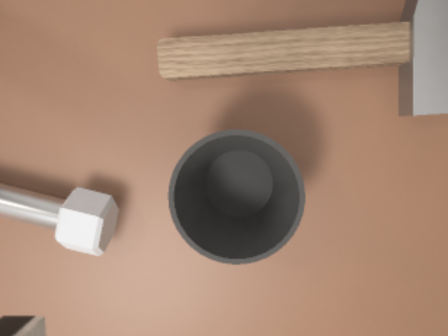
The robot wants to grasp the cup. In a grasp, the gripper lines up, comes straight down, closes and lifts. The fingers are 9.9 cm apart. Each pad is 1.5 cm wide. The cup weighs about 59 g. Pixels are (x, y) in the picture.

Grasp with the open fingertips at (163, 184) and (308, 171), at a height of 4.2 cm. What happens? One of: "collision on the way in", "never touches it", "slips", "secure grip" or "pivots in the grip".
secure grip
